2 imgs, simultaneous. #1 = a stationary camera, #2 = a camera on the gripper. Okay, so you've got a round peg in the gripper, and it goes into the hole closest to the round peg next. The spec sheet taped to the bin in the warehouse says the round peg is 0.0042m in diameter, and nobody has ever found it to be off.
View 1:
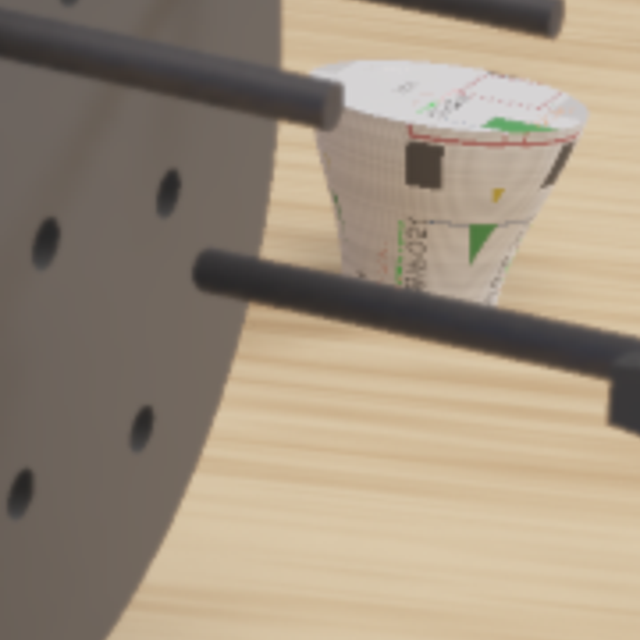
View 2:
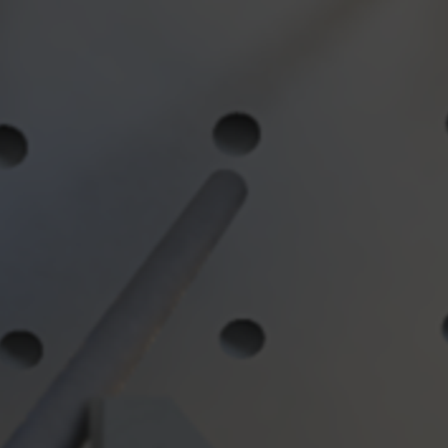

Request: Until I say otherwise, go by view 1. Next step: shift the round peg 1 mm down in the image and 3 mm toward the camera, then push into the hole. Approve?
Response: Not yet. That move goes the wrong way. Tilt the round peg's rear end 19° away from the camera, pivoting on its leading end. Move the round peg 1 mm down in the image and 3 mm away from the camera. Then slide it straight in.
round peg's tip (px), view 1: (208, 270)
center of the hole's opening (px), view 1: (46, 243)
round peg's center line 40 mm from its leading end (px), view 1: (554, 344)
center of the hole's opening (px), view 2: (236, 134)
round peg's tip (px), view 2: (226, 189)
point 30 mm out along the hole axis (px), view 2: (269, 265)
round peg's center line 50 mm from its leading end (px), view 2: (59, 424)
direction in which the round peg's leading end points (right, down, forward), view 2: [0.31, -0.20, 0.93]
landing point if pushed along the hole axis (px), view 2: (211, 116)
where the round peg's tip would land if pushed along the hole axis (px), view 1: (34, 226)
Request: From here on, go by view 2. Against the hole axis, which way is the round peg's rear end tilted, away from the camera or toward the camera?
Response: toward
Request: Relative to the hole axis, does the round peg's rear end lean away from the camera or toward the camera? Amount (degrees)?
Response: toward, 11°
